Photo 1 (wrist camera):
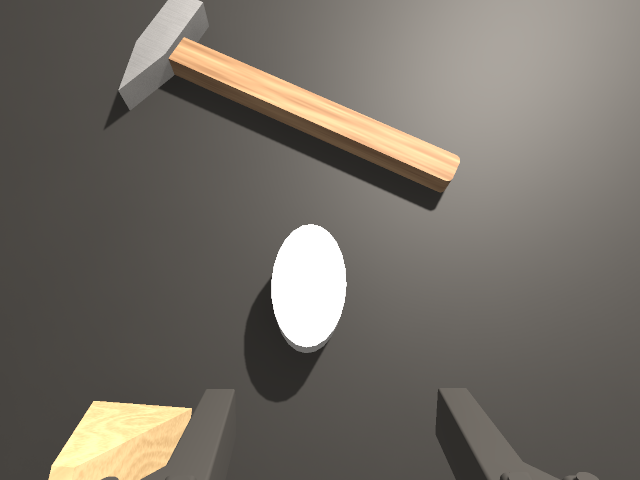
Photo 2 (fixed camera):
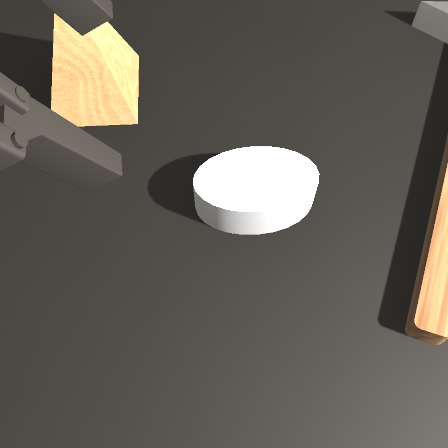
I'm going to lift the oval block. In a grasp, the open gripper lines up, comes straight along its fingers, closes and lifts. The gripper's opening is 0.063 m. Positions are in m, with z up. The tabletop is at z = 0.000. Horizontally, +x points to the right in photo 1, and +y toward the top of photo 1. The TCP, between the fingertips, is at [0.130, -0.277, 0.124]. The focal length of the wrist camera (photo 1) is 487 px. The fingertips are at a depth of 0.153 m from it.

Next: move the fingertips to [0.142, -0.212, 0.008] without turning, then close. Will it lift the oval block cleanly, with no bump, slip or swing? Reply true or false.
false
